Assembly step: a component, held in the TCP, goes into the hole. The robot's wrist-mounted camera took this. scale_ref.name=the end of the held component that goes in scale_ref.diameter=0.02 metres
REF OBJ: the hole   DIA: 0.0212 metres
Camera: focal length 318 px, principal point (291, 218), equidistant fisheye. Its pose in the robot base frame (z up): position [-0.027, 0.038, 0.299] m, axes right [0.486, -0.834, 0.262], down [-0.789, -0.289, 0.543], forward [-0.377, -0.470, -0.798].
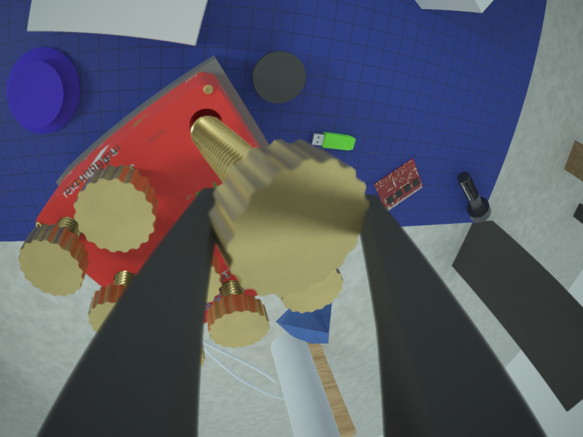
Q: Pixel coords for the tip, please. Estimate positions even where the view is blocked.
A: (206, 131)

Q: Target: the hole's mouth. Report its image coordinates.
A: (206, 124)

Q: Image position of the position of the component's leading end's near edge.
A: (205, 116)

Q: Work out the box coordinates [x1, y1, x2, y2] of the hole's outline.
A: [189, 108, 222, 140]

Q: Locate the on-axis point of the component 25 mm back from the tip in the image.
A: (218, 144)

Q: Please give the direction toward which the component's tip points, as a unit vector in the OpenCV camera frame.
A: [-0.47, -0.49, 0.73]

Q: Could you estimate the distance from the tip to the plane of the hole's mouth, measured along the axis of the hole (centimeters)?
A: 1.5

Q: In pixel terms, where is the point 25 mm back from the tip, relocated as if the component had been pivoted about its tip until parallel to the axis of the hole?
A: (207, 146)

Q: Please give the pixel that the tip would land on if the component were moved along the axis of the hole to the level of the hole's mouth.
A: (206, 124)

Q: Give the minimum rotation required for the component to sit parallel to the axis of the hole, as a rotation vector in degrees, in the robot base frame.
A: [-11, -7, 0]

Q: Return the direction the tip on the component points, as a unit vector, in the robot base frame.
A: [-0.12, 0.19, -0.97]

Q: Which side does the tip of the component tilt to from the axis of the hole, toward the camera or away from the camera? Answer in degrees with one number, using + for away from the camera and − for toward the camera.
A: 1

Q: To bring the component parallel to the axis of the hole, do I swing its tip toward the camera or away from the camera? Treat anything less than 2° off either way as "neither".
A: neither

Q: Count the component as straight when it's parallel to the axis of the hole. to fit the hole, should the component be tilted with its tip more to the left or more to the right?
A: right

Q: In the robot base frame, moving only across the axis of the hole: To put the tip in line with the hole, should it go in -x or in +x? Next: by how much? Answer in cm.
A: 0.0 cm

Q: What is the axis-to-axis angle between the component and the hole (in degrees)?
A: 13
